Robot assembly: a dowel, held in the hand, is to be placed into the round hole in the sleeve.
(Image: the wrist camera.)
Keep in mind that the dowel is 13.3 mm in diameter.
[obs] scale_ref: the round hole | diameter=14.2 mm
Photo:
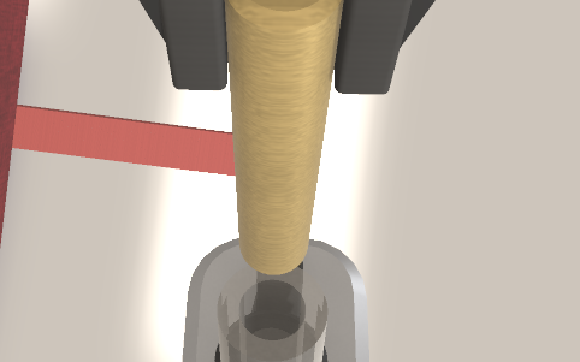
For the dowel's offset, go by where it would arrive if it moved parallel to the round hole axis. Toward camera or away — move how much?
1.9 mm toward the camera.
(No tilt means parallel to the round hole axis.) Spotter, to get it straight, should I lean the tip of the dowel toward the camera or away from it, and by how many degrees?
Toward the camera, 12.3°
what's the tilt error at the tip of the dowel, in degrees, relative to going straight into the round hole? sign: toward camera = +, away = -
-12.3°
